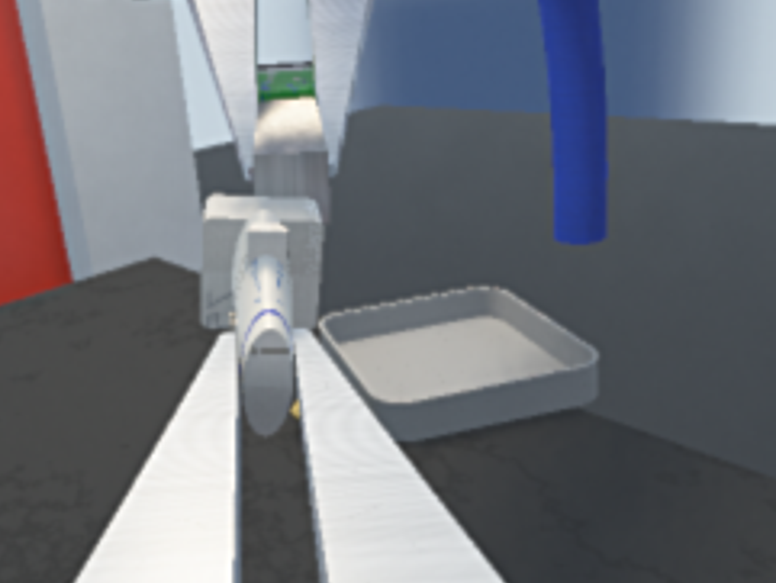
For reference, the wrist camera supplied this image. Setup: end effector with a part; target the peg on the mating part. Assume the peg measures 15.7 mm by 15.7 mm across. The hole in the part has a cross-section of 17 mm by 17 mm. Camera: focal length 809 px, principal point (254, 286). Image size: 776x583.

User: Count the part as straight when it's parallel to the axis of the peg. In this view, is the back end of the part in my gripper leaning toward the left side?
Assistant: No
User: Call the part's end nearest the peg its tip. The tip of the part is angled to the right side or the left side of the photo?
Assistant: It is angled to the left side.
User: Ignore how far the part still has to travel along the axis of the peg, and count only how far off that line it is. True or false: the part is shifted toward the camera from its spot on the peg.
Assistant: False
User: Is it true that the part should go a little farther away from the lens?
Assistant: No
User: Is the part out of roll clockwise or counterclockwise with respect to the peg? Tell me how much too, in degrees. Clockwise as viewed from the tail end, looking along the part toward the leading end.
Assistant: clockwise, 6 deg
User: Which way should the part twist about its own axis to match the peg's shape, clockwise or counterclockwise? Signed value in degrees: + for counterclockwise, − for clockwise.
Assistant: 6
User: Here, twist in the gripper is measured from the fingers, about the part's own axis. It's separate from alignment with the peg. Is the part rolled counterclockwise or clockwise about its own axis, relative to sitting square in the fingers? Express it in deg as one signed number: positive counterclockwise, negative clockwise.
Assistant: -6
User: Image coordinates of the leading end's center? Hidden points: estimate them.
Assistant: (259, 249)
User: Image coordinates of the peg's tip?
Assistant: (291, 189)
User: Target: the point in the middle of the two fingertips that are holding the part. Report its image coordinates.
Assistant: (265, 342)
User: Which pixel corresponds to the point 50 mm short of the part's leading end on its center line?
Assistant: (265, 354)
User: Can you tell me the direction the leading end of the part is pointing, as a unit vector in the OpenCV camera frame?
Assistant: [-0.02, -0.38, 0.93]
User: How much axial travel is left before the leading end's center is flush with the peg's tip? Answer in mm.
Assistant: Can't tell exactly at this size: about 0 to 5 mm. A closer look would help.
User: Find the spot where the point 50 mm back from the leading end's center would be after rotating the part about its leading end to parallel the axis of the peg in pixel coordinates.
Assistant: (253, 354)
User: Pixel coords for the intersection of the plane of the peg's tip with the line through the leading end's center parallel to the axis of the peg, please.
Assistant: (259, 248)
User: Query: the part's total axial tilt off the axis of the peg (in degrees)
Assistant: 2 deg
